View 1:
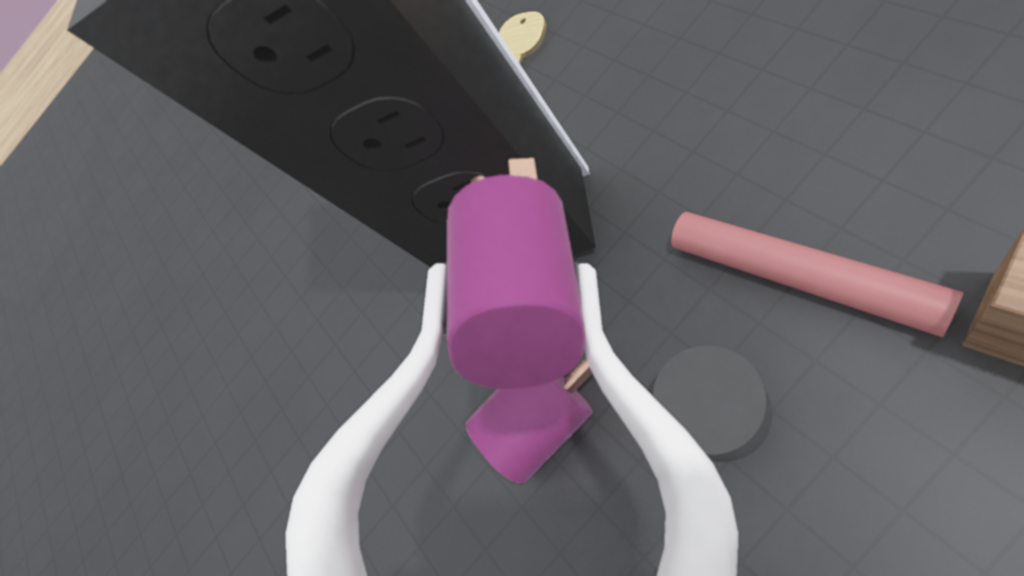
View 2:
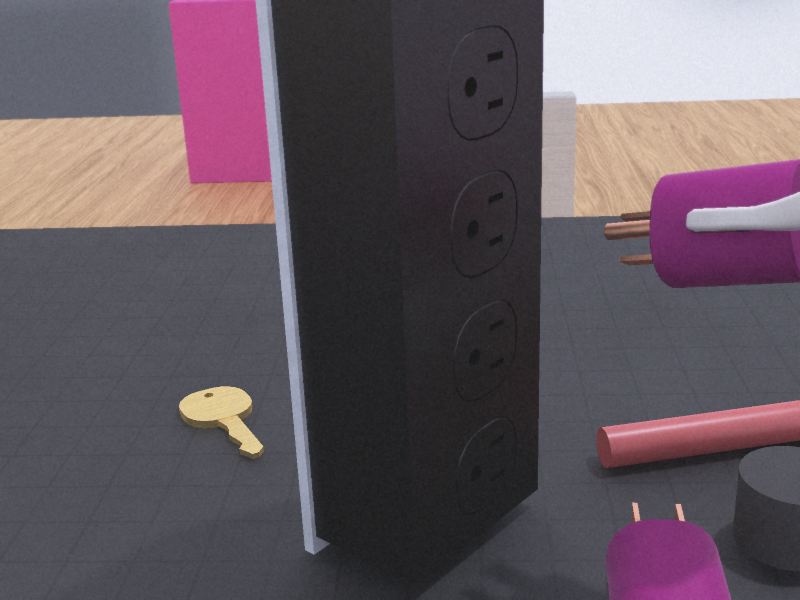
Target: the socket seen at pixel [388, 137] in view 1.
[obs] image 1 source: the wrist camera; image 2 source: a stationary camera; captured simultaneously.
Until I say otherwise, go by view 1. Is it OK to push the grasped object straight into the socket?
No. Swing the grasped object's back end 2° right and 14° to the far side, pivoting on its tip. Roll it 28° counterclockwise, as seen from its back end. Shift the grasped object 31 mm left and 9 mm to the far side. Then push it straight in.
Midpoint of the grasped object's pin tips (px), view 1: (501, 181)
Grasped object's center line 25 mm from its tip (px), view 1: (508, 249)
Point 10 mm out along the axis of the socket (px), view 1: (388, 164)
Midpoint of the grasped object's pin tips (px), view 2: (616, 236)
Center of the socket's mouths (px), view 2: (485, 224)
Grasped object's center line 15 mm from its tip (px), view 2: (664, 232)
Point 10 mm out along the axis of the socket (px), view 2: (514, 230)
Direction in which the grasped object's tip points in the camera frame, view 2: [-0.79, 0.03, 0.61]
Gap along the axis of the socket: 24 mm
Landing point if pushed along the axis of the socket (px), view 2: (546, 222)
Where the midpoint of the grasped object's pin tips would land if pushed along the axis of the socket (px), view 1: (494, 111)
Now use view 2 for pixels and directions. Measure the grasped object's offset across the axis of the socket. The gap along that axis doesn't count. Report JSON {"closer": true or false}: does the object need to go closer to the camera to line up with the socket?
{"closer": true}
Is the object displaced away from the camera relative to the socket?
Yes
